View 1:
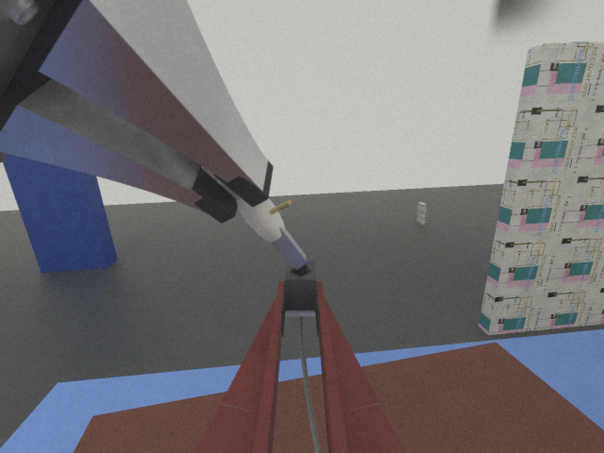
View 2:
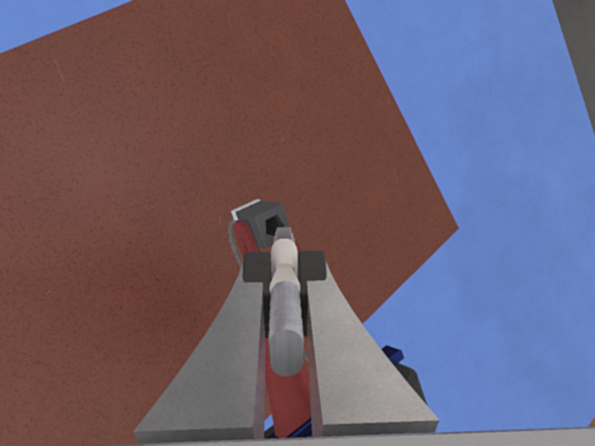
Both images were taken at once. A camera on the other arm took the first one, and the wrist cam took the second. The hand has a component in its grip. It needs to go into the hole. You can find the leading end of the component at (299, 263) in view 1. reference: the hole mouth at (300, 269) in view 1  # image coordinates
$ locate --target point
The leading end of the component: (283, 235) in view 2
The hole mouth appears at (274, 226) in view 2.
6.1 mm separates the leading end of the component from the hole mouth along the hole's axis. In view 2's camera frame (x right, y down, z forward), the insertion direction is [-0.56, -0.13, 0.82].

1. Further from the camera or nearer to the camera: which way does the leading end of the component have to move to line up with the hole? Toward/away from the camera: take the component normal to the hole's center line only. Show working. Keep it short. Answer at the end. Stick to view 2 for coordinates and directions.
View 2: tip at (283, 235), hole at (274, 226)
View 1: tip at (299, 263), hole at (300, 269)
Let g be the gap along the axis, d the offset away from view 2's camera, and s the offset downward in view 2
s ≈ 2.7 mm
In view 2 it looks 4.7 mm out along the axis: 0.54 g + 0.84 d - 0.01 s = 4.7
In view 1 it looks 2.9 mm out along the axis: 0.8 g - 0.37 d - 0.48 s = 2.9
Solving: g = 6.0 mm, d = 1.7 mm
=> nearer
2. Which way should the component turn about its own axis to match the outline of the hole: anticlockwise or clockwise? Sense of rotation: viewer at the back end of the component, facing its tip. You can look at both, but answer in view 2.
anticlockwise
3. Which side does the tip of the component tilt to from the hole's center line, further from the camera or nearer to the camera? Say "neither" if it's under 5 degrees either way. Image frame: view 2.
further
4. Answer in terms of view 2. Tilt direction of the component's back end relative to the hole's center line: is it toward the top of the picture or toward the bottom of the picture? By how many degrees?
down, 18 degrees
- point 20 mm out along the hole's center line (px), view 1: (300, 232)
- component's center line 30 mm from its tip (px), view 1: (260, 212)
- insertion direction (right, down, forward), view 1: [0.00, 0.88, 0.48]
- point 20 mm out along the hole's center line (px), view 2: (301, 233)
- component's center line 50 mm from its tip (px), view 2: (285, 290)
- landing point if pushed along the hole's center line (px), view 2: (276, 233)
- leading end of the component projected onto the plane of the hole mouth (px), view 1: (299, 273)
